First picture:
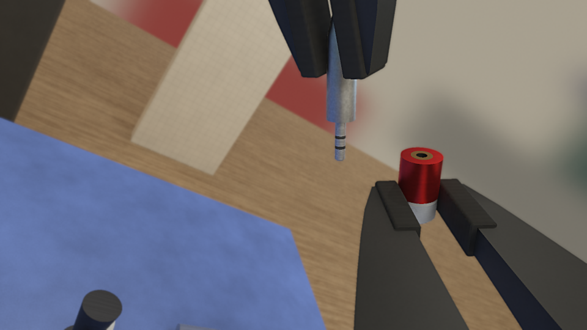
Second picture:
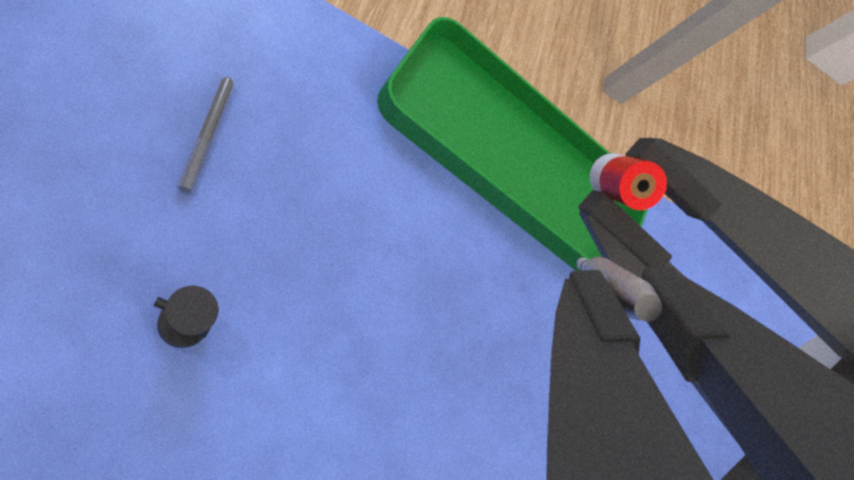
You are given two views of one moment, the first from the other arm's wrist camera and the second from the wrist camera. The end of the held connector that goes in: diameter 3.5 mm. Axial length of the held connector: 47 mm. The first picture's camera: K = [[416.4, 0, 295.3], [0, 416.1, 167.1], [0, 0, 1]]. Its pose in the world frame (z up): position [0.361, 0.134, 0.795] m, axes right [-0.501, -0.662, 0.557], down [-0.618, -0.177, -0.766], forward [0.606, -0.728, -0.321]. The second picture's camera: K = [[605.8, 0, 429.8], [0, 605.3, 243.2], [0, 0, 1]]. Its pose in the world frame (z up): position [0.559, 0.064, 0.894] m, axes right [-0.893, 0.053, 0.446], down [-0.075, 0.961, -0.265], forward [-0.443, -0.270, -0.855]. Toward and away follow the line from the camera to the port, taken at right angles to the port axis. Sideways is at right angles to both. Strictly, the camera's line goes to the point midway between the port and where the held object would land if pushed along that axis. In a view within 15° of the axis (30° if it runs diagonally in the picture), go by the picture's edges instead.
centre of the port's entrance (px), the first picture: (421, 155)
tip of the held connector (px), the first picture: (339, 159)
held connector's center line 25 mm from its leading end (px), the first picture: (341, 85)
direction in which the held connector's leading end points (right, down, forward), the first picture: [0.02, 0.93, 0.36]
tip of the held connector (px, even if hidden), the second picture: (582, 263)
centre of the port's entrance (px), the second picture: (643, 185)
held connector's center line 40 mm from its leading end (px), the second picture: (635, 299)
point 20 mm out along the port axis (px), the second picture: (679, 197)
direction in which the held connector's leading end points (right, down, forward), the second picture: [-0.06, -0.18, 0.98]
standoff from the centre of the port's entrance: 0.2 mm
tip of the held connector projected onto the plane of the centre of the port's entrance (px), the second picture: (581, 262)
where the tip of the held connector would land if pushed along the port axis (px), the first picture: (339, 160)

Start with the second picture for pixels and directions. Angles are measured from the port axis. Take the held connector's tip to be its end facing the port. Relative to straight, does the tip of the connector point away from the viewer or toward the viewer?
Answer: away

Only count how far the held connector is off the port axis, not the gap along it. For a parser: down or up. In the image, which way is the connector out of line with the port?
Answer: down

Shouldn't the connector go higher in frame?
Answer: Yes

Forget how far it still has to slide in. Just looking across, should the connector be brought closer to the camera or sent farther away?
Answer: farther away

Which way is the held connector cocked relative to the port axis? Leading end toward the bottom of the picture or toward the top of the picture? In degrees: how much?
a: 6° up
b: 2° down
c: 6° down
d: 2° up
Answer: b

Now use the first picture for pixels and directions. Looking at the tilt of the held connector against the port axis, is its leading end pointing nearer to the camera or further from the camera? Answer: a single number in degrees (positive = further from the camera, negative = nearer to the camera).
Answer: -5

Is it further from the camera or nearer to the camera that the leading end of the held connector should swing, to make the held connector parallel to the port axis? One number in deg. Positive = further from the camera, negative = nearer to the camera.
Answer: 5

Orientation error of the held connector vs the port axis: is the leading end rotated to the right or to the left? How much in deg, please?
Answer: right, 1°

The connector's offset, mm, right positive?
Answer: -27.0 mm
